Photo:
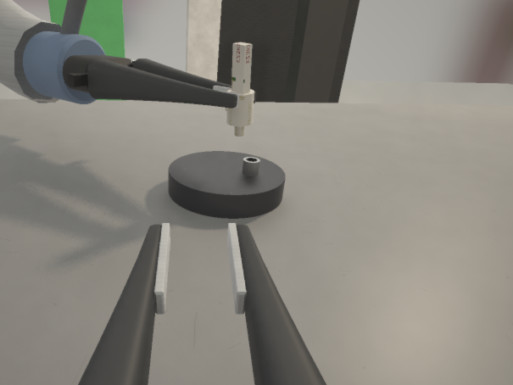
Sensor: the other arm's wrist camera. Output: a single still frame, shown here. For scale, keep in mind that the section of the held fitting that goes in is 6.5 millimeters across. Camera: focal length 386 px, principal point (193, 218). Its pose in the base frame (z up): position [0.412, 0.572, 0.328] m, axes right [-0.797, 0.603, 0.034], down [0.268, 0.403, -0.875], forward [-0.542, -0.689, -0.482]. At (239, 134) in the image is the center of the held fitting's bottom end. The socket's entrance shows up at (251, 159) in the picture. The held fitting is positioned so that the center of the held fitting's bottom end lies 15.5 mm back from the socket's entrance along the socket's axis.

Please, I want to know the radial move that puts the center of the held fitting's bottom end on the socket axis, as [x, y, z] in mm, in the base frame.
[-4.8, 9.6, 0.0]
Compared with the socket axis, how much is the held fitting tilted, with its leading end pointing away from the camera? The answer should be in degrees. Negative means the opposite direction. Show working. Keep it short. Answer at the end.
If it were straight, the held fitting would be seen about 74° from end-on
It's seen about 69° from end-on
Its back end leans 74 - 69 = 5° nearer to the camera, so its leading end points further from the camera
Answer: 5
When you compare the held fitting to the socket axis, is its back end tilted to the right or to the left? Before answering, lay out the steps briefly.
Leading end at (239, 134)
50 mm back along its center line: (241, 55)
If it were straight, that would be at (246, 54)
The difference has a component of 4.3 px to the left
At about 1.66 px/mm, that's 4.3 / 1.66 = 2.6 mm
Its back end leans asin(2.6 / 50) = 3° that way, so its leading end points to the right
Answer: Left
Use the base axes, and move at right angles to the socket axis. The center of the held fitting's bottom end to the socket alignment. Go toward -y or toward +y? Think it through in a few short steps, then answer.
Move to the right ≈ 10.2 mm, along [-0.70, 0.72, 0.00]
Move further from the camera ≈ -3.3 mm, along [-0.72, -0.70, 0.00]
y: 10.2 × 0.72 + -3.3 × -0.7 = 9.7 mm
Answer: +y
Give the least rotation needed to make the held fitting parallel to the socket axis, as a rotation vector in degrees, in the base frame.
[1, -6, 0]
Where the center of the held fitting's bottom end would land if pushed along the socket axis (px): (237, 156)
